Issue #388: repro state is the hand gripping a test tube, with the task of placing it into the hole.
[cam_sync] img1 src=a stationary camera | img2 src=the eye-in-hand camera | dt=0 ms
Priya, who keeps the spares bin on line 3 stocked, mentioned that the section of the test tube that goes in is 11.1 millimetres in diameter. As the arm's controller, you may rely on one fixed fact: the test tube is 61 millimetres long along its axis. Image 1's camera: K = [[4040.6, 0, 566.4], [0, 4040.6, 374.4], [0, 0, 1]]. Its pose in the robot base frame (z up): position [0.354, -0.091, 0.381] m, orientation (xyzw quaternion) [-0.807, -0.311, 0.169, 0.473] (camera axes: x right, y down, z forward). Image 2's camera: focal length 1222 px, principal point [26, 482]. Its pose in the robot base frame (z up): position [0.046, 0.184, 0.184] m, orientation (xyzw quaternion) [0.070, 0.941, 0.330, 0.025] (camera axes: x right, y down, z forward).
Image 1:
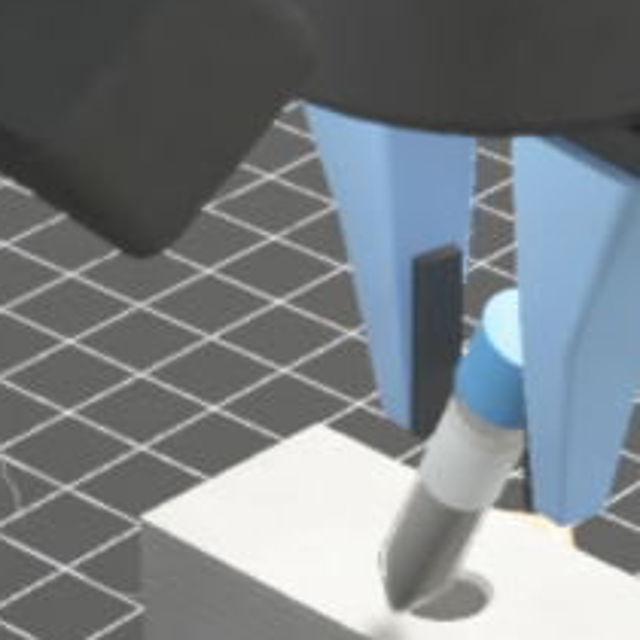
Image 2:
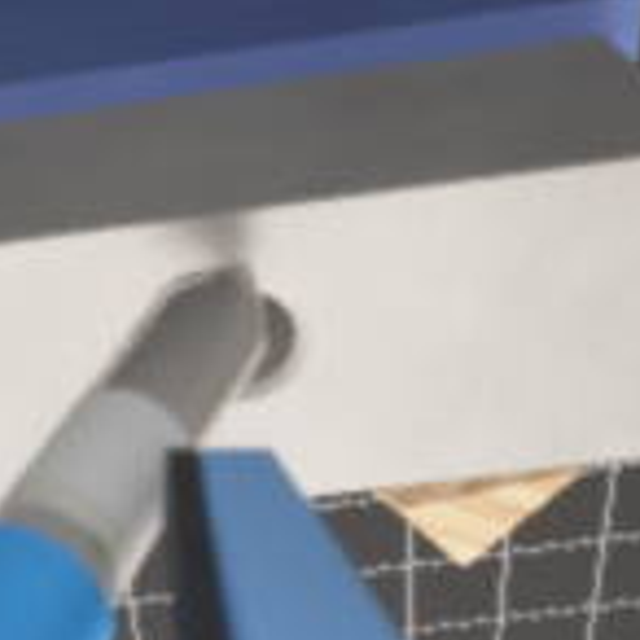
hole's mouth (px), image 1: [444, 593]
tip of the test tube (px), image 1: [395, 607]
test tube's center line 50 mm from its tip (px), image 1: [507, 382]
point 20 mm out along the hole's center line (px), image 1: [445, 469]
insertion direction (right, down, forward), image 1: [-0.02, 0.87, 0.50]
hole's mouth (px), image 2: [240, 346]
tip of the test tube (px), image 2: [242, 275]
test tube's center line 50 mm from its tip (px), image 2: [16, 611]
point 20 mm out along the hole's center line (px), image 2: [271, 465]
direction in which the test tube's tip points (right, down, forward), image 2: [0.43, -0.58, 0.69]
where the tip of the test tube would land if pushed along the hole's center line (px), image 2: [240, 266]
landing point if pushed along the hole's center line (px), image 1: [395, 619]
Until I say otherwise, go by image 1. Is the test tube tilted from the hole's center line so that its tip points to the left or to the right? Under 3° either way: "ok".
left
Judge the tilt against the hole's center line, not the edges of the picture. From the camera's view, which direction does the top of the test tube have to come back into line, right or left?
Left
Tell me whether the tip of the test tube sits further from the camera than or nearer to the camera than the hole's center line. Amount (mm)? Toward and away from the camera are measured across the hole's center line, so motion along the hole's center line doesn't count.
nearer, 6.6 mm
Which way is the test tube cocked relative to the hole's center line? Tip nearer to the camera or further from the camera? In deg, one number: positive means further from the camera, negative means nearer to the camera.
20
